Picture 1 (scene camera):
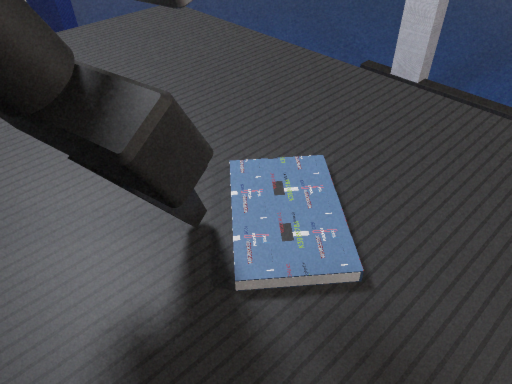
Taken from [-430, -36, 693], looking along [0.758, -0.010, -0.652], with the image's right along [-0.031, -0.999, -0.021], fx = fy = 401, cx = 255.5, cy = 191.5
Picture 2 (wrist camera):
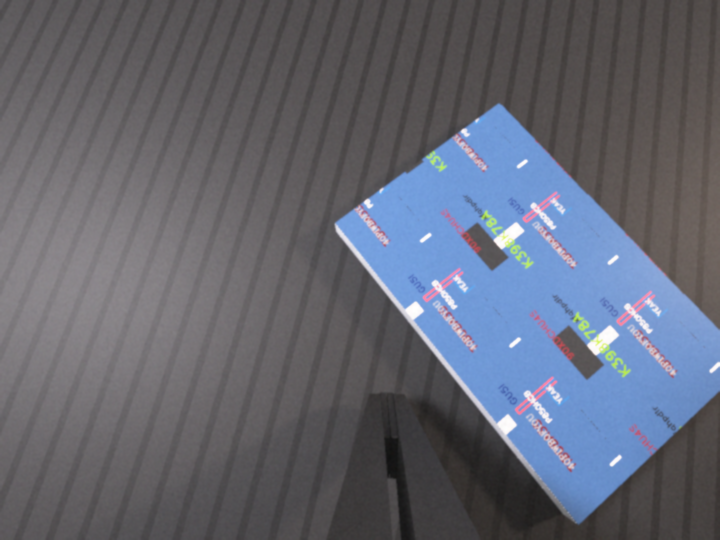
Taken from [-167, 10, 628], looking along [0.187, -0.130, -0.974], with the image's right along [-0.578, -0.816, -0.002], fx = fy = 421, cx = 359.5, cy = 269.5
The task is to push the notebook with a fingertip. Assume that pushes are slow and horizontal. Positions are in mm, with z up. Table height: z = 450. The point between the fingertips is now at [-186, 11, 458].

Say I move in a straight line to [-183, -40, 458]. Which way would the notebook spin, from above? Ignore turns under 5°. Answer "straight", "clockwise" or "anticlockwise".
straight
